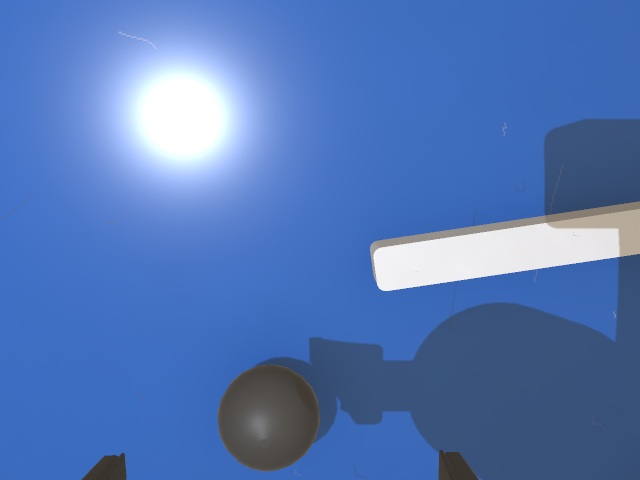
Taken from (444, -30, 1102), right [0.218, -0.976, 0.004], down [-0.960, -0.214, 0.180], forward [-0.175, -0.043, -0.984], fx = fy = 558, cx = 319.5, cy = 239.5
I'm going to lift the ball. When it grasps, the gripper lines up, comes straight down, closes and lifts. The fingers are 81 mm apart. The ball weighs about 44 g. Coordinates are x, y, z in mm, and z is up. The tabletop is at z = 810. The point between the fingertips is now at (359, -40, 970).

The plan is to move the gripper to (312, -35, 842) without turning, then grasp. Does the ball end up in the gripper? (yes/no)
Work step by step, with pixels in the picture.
Open fingertips: (188, 403) and (349, 401)
Their height above the table: 32 mm
Way in: clear.
The fingers overlap it by 20 mm from their tips.
Width at the pads: 48 mm
Once gripped, the pads press on it about 15° from head-on.
Weight: about 44 g
Center of mass: (269, 416), 10 mm horizontally from the middle of where it's gripped
The pads can hold that.
Answer: yes

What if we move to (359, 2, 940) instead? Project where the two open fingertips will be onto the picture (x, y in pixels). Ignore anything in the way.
(24, 389) and (286, 386)

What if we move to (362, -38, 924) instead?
(166, 385) and (404, 383)

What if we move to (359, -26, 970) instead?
(74, 463) and (387, 460)

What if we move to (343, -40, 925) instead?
(163, 438) and (398, 435)
